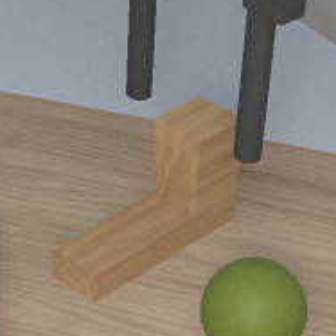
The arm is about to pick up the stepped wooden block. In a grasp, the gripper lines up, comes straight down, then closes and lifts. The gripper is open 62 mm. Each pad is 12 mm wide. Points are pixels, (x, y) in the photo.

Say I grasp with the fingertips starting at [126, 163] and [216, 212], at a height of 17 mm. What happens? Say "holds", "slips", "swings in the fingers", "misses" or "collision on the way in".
holds
